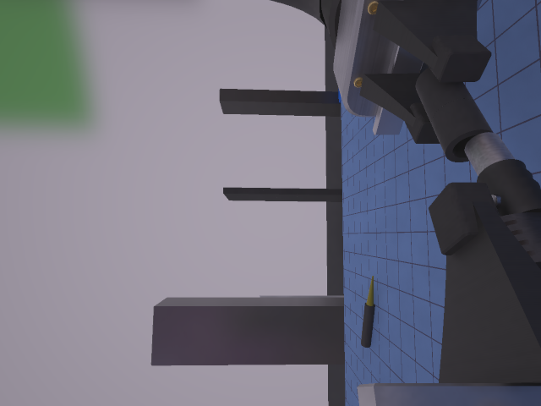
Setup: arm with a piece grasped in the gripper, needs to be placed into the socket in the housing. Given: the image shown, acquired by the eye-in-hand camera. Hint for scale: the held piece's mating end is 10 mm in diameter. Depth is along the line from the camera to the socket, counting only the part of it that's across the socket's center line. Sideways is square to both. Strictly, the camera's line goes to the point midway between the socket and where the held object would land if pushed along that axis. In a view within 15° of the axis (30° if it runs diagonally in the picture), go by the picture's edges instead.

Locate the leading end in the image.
(481, 144)
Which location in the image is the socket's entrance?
(469, 146)
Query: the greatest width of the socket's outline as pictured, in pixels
37 px
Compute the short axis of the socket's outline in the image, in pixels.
19 px
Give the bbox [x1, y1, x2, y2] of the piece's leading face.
[464, 132, 498, 156]
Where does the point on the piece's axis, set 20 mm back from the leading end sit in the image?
(509, 189)
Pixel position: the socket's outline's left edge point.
(453, 154)
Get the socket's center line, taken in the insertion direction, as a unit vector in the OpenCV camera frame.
[0.00, -0.81, 0.59]
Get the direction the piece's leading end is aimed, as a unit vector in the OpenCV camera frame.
[0.05, -0.75, 0.66]
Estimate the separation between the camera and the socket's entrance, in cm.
12.4 cm
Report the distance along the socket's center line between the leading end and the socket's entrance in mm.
1 mm
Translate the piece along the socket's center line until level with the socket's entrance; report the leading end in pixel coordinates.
(479, 141)
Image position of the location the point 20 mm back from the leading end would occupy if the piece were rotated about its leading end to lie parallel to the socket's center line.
(508, 194)
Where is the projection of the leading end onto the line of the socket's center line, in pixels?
(471, 149)
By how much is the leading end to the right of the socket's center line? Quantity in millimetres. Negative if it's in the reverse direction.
+3
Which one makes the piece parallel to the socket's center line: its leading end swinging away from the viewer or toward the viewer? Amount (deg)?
toward, 6 deg
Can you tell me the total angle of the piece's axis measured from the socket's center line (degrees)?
7 deg
